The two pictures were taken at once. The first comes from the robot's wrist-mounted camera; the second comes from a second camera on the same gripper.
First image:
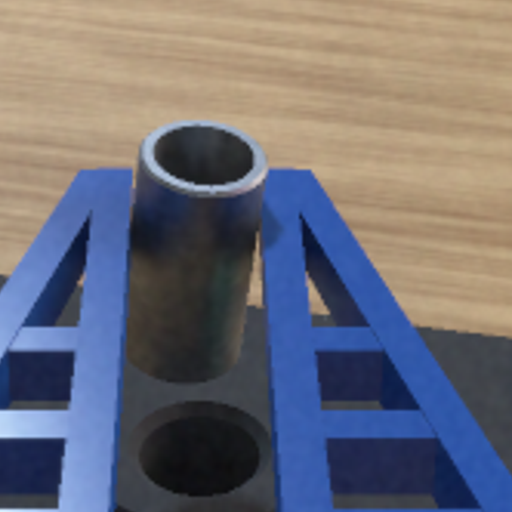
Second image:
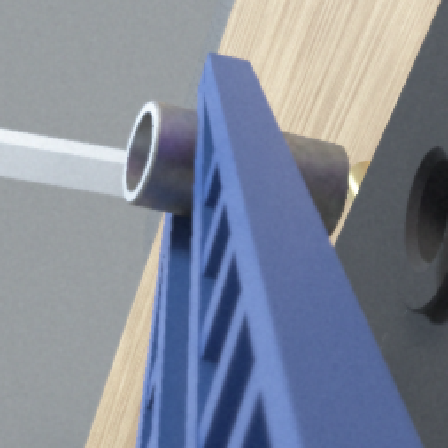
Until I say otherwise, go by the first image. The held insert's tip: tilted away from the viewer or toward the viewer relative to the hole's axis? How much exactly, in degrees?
Away, 4°
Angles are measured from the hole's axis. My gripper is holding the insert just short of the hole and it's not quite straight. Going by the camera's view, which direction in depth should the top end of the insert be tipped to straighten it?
Away from the camera
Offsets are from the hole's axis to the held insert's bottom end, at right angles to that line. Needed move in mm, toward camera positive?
2.5 mm
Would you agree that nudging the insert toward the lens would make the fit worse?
No
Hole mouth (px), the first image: (199, 446)
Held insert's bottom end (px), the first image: (180, 342)
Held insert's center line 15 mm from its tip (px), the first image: (197, 205)
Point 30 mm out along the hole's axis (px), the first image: (200, 157)
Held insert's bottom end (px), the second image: (327, 194)
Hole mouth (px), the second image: (427, 209)
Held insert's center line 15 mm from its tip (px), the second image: (188, 162)
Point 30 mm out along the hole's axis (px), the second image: (135, 158)
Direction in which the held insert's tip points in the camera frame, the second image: [0.93, 0.22, 0.29]
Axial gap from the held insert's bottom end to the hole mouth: 9.7 mm
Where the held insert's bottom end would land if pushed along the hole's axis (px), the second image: (417, 209)
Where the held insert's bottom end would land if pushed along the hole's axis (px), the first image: (181, 428)
